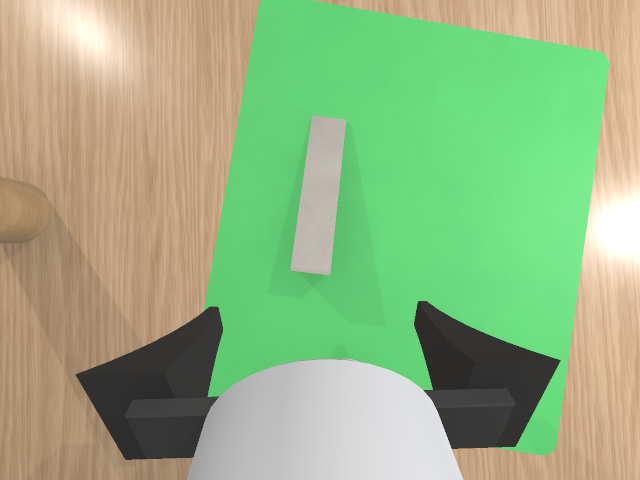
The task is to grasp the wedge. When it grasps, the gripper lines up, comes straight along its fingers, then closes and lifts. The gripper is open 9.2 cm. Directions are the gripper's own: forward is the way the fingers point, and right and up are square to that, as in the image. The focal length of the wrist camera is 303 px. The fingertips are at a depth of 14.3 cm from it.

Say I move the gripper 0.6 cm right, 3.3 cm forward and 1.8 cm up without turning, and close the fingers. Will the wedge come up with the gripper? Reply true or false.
false

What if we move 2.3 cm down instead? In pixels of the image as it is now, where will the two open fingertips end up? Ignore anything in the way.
(228, 352) and (409, 347)

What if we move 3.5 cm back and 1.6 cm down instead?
(204, 412) and (437, 404)
